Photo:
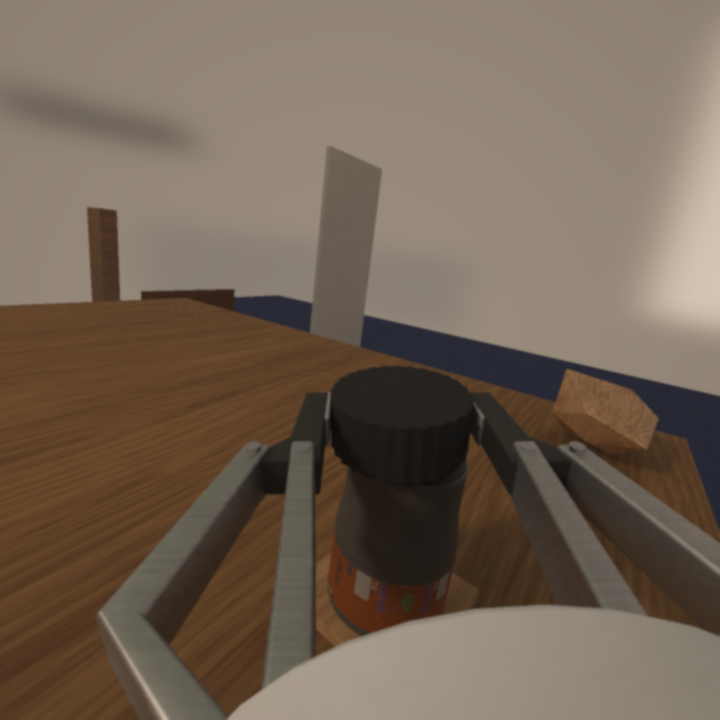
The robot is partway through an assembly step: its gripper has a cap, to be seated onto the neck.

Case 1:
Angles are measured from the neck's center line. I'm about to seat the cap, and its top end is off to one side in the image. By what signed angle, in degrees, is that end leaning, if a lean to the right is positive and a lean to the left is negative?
-5.5°

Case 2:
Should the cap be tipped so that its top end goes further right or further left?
right

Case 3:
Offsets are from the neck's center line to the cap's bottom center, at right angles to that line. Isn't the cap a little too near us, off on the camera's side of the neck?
Yes

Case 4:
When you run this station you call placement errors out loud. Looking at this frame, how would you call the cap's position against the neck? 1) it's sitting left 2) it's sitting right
1

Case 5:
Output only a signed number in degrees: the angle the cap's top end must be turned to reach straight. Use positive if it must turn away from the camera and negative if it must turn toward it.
6.2
